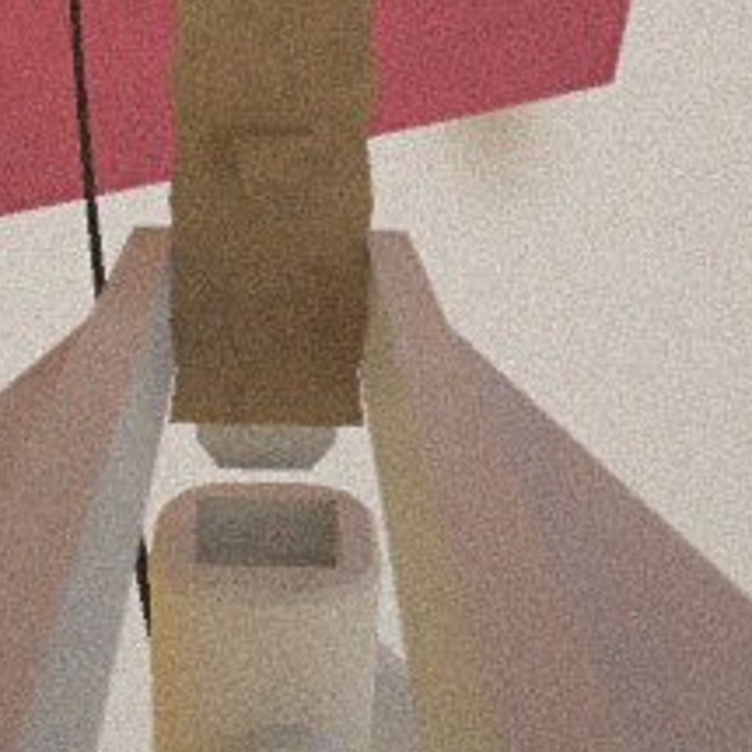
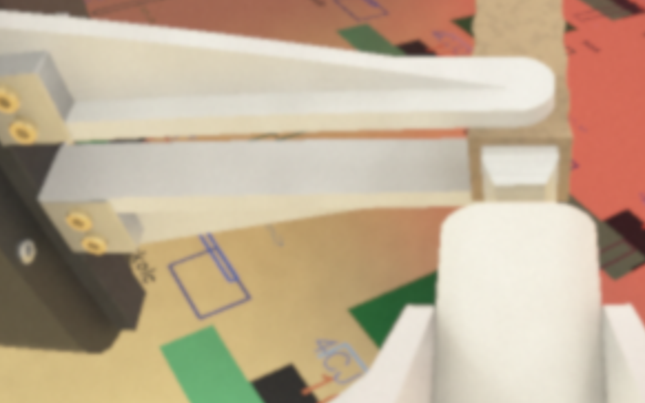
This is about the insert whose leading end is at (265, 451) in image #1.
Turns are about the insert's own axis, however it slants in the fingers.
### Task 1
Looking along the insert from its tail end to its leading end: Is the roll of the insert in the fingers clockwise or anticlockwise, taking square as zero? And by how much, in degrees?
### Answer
0.0°
